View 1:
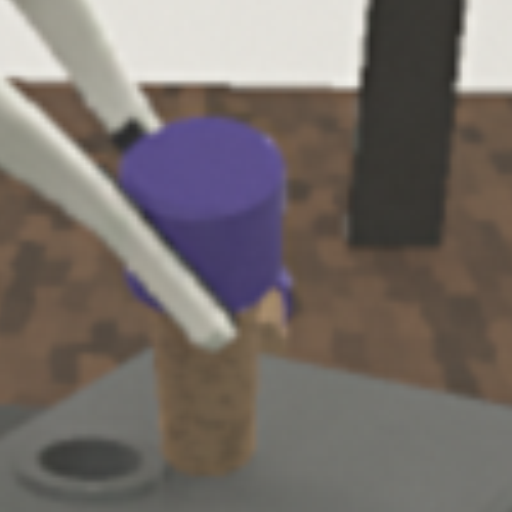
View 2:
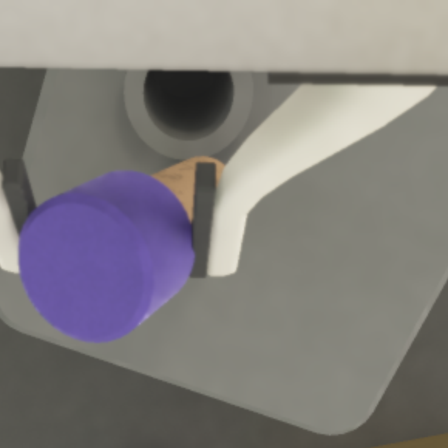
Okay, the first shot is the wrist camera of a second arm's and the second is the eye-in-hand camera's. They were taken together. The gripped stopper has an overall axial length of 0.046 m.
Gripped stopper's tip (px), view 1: x=208, y=444
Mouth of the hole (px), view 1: x=90, y=458
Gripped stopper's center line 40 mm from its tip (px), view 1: x=201, y=200
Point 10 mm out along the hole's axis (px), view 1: x=91, y=389
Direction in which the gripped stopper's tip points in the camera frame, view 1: [0.08, 0.64, 0.76]
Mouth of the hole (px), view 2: x=188, y=93
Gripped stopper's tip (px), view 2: x=203, y=195
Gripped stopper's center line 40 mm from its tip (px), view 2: x=99, y=261
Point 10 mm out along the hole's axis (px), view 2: x=189, y=103
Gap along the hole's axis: 2.5 mm
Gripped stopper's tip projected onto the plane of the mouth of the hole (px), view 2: x=202, y=191
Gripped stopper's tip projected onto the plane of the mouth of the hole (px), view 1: x=207, y=461
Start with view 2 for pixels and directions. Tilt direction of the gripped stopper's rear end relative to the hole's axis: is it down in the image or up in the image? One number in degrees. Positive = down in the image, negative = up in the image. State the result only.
-1.4
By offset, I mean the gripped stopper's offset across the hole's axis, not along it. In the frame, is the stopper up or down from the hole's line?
It's down from the line in the frame.
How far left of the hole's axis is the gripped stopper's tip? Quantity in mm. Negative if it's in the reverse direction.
-2.6
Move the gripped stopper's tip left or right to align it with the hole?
Left
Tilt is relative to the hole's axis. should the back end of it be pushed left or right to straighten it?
right
